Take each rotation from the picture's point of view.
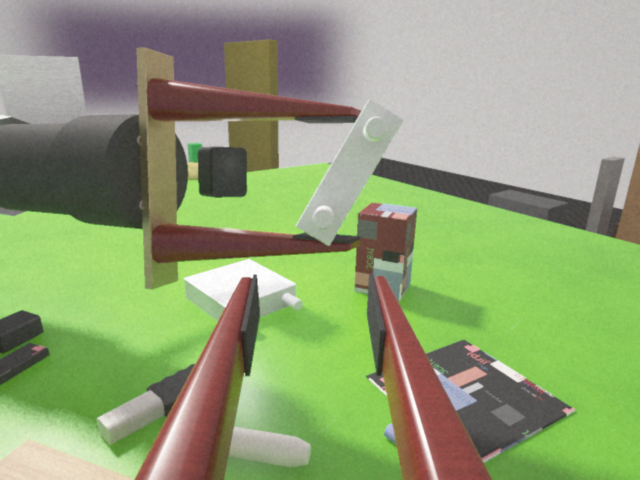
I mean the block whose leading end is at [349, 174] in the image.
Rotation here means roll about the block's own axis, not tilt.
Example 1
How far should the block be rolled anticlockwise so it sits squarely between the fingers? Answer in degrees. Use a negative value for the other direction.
29
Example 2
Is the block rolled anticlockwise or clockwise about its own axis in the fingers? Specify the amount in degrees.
Clockwise, 29 deg
